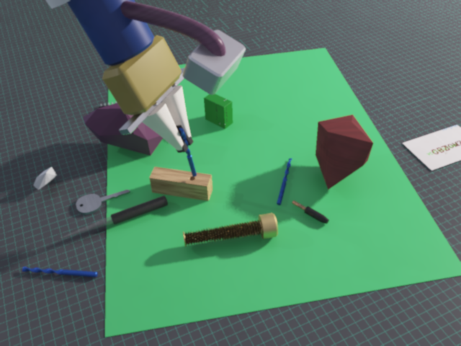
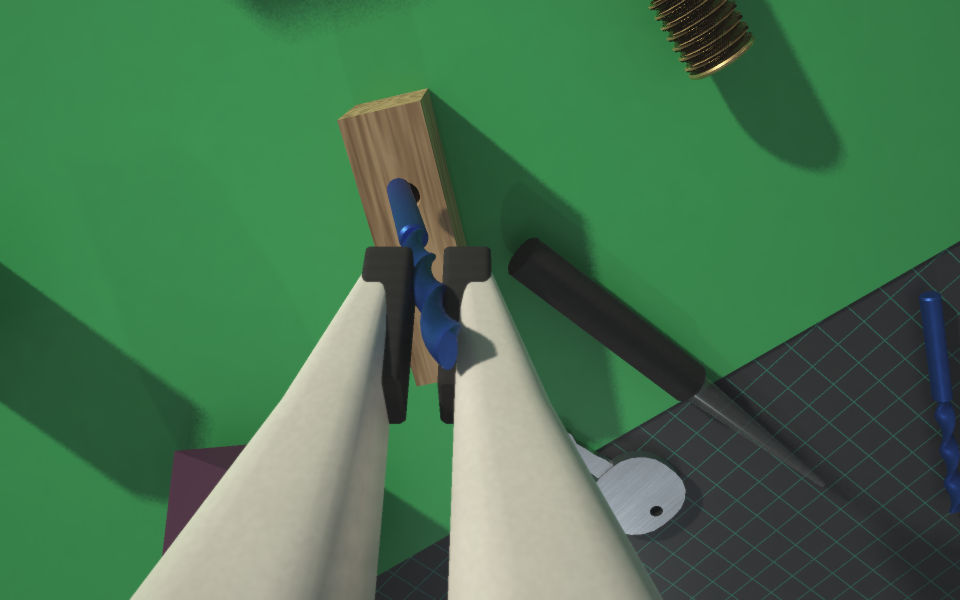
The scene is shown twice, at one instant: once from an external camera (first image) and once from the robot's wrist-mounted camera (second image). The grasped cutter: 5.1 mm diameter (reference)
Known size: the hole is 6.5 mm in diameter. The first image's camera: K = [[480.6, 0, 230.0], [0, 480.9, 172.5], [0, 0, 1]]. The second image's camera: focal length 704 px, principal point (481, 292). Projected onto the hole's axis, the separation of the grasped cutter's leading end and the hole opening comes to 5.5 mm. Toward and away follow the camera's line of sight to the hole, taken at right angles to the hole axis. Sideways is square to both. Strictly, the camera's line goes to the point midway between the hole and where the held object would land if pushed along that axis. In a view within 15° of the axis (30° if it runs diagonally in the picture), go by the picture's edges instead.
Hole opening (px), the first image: (192, 178)
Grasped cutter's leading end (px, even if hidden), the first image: (194, 175)
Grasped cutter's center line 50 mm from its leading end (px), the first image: (186, 146)
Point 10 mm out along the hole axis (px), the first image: (191, 171)
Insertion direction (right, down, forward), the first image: [0.03, 0.72, 0.69]
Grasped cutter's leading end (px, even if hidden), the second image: (398, 189)
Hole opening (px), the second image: (405, 196)
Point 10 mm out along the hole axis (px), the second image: (400, 209)
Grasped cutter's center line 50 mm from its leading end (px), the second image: (424, 272)
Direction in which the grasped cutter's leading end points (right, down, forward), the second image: [-0.18, -0.38, 0.91]
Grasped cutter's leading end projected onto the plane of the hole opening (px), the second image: (401, 183)
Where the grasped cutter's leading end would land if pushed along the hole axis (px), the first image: (195, 178)

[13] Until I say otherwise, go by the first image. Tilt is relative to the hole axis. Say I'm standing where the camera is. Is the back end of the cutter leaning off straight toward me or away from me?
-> Toward

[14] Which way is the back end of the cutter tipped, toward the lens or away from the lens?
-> Toward the lens

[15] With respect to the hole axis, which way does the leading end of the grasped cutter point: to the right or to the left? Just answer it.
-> Right

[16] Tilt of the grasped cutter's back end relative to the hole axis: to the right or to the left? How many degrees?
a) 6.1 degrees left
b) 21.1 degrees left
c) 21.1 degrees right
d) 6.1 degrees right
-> a

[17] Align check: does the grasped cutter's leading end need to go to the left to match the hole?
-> Yes

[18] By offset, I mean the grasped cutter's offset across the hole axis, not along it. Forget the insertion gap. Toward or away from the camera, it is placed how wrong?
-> Too much toward the camera

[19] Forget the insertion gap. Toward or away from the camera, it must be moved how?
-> Away from the camera
